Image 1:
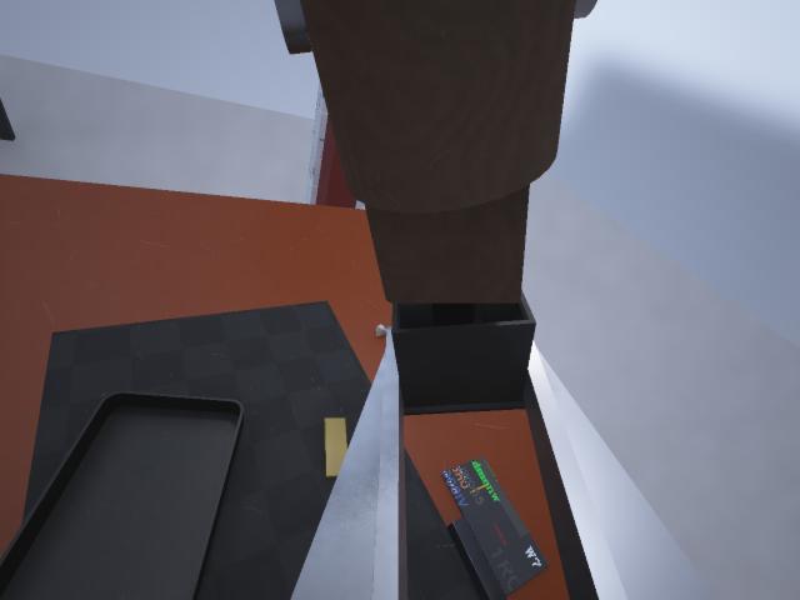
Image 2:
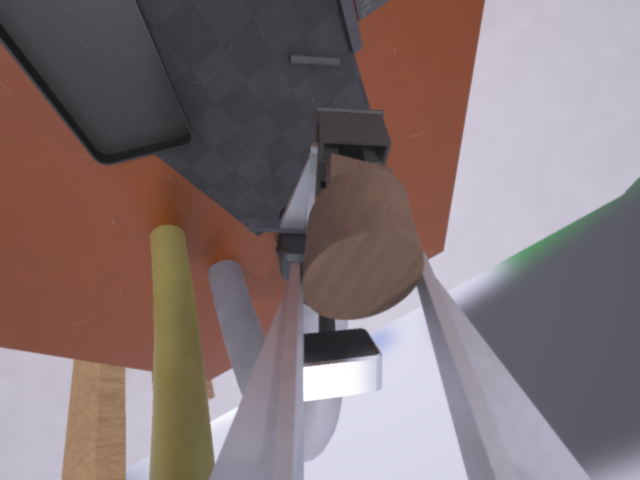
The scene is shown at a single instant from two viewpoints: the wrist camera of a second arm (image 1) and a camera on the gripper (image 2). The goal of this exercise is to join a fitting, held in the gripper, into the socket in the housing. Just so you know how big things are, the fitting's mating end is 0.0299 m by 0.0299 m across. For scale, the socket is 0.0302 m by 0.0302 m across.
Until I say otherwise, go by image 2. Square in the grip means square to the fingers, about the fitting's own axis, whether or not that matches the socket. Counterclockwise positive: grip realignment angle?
+20°

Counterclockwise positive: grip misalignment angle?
-20°

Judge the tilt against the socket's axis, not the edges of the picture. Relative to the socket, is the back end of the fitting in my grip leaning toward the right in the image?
No

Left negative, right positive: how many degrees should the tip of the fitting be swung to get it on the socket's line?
-2°

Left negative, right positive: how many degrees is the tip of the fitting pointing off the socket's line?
2°

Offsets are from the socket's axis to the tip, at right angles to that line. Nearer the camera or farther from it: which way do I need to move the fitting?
Nearer the camera.

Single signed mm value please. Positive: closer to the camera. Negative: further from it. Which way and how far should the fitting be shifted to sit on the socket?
2

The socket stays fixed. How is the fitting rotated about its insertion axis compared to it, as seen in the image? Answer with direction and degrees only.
clockwise 11 degrees

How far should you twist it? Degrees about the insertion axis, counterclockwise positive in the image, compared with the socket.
+11
